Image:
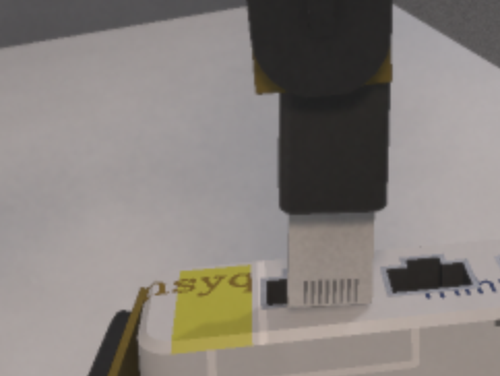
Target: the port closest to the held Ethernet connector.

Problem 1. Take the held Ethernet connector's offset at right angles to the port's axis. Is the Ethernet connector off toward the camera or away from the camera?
toward the camera
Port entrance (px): [308, 289]
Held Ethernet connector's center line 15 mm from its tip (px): [330, 194]
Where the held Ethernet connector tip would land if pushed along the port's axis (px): [329, 298]
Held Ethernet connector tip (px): [328, 295]
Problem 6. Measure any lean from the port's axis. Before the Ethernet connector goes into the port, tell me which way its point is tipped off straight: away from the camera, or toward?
Toward
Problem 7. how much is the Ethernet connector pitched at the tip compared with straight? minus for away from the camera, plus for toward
+2°
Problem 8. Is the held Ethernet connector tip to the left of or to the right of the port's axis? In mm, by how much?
Right, 2.9 mm
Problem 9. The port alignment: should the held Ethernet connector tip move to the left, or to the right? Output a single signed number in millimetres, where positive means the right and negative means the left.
-2.9
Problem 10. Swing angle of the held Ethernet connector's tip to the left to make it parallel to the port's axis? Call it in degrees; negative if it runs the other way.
-2
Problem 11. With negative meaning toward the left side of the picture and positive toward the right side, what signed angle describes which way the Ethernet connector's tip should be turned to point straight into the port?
+2°
